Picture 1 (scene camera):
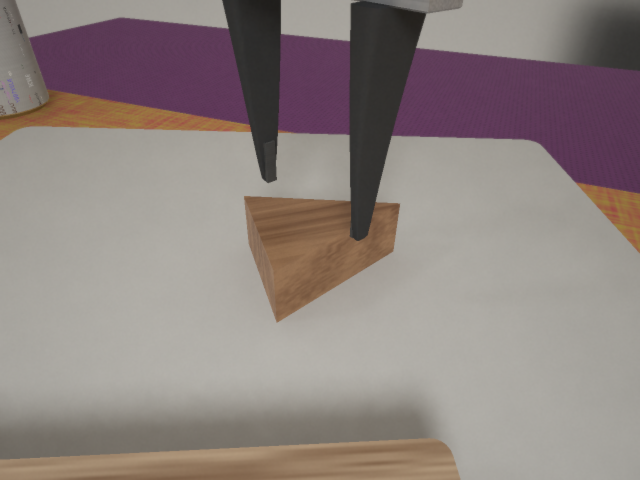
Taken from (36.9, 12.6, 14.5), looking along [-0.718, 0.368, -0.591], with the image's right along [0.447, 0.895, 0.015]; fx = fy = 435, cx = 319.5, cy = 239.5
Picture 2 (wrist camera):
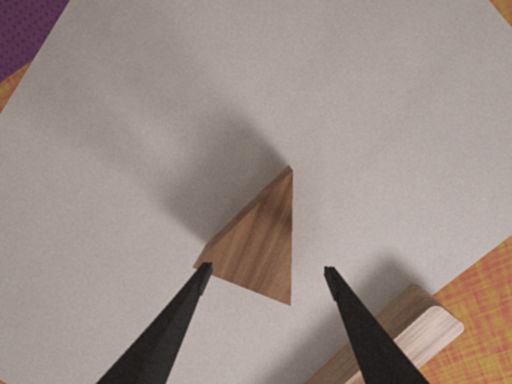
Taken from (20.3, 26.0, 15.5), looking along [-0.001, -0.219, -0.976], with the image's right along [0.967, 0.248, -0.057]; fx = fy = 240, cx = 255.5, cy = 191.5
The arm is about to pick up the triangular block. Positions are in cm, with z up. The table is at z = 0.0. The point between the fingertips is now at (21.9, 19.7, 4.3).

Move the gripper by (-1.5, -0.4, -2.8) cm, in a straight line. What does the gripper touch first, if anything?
The triangular block

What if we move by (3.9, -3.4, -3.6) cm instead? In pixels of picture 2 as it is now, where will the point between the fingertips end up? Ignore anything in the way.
(310, 298)

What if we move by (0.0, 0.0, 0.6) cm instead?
(267, 274)

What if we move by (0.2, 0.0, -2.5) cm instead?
(270, 247)
